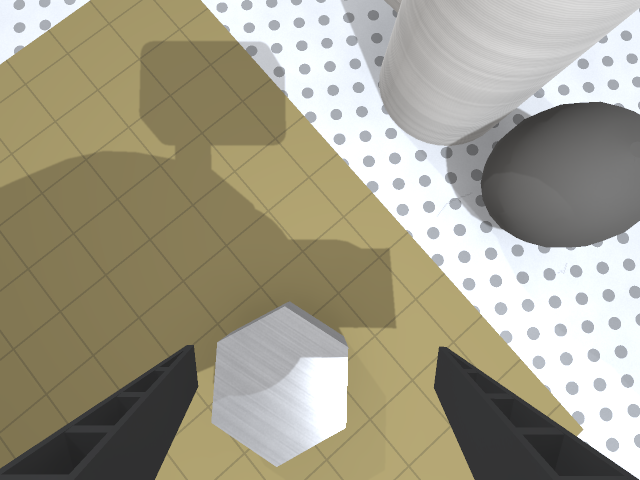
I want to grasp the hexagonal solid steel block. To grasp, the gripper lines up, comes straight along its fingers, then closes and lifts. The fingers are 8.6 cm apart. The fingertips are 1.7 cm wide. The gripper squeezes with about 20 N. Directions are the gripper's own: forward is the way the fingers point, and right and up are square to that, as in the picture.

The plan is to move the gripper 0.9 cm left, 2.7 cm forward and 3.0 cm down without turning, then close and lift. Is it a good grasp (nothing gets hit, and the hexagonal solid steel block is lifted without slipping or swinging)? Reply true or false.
true
